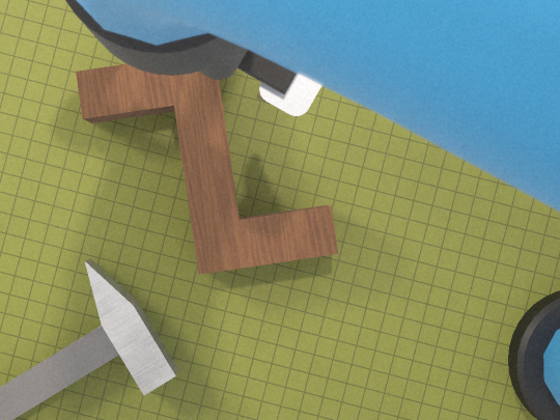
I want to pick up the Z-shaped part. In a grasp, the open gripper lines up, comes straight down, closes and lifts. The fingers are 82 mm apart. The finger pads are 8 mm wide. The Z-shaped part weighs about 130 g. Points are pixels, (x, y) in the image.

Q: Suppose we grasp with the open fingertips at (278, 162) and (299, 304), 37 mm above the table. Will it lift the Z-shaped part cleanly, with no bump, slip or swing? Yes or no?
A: No
